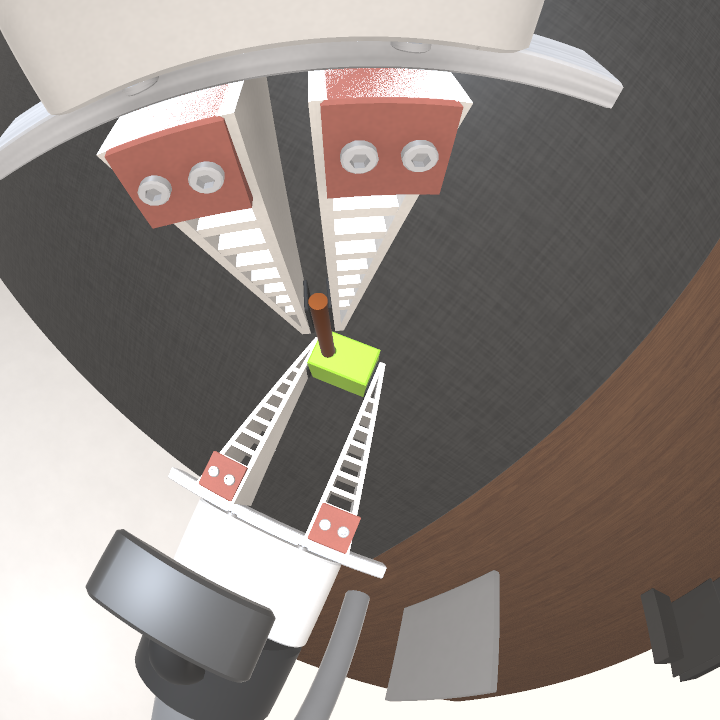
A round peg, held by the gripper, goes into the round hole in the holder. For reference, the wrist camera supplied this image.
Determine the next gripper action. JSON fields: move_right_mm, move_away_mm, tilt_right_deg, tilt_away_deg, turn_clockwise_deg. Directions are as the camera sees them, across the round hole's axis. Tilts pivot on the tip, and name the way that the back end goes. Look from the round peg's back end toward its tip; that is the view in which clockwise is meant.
{"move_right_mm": 0.4, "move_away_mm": 4.6, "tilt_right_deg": 0, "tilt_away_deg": 0, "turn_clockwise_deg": 0}
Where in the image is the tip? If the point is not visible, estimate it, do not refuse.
(327, 351)
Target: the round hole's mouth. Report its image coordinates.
(328, 350)
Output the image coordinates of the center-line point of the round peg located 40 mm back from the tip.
(319, 309)
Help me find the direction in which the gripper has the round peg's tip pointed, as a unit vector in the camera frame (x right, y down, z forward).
[-0.02, 0.31, 0.95]
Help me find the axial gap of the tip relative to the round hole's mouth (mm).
12.3 mm
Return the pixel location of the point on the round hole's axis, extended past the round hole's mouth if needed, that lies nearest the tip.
(326, 341)
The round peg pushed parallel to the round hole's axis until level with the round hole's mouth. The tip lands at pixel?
(329, 360)
